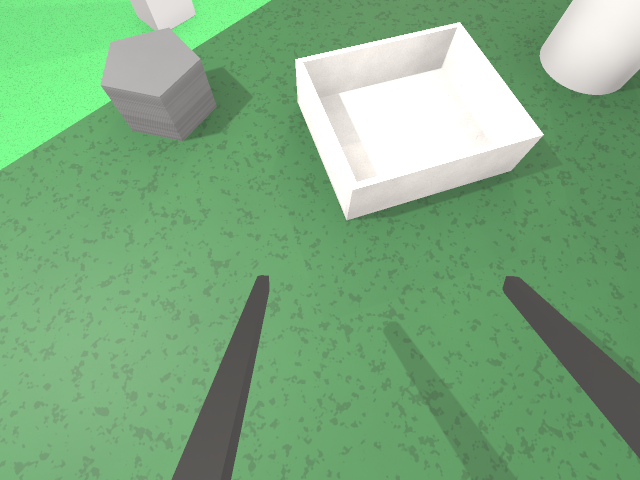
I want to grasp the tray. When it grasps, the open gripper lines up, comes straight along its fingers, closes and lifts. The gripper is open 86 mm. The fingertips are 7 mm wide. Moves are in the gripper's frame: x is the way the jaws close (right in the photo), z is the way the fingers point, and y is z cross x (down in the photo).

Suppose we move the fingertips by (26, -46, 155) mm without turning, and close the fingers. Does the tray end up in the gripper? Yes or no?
No

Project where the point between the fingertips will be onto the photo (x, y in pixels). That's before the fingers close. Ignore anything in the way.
(389, 105)

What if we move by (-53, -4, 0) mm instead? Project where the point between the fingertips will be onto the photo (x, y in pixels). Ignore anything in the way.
(240, 271)

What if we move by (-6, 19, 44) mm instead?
(354, 264)

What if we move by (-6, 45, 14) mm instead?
(358, 348)

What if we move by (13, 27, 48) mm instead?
(389, 273)
